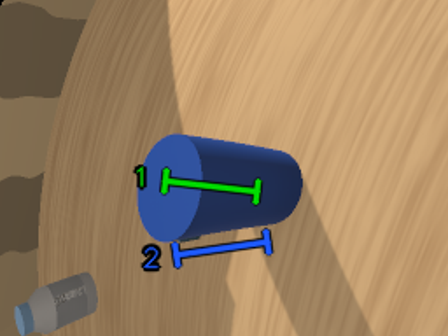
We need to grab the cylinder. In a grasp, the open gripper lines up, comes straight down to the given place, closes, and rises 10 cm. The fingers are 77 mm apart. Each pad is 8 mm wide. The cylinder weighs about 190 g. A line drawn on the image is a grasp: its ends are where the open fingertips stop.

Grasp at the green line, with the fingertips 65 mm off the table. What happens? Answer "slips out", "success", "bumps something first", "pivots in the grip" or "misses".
success
